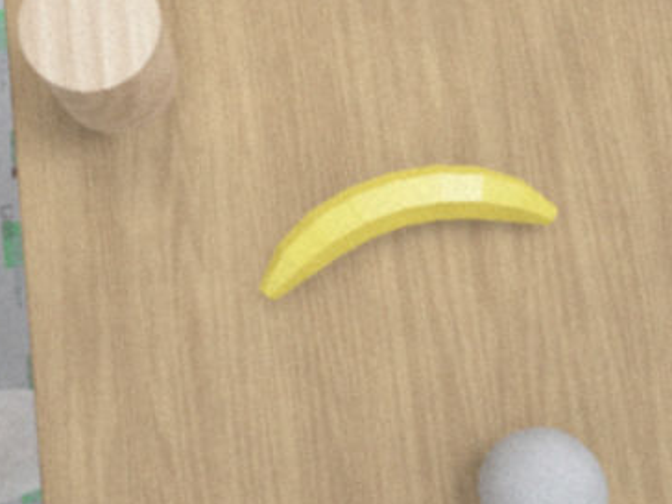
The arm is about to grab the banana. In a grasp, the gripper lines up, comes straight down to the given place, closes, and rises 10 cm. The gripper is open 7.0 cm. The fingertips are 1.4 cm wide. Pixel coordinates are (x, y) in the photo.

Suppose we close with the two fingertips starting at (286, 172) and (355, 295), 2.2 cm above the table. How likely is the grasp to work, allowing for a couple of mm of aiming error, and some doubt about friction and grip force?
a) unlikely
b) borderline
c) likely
b
